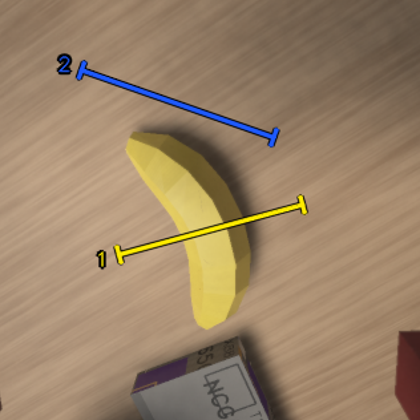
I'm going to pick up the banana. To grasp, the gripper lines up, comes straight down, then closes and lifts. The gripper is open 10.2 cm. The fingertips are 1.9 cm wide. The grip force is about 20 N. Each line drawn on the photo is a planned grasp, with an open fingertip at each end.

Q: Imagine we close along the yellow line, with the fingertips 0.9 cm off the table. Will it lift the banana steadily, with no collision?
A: Yes.
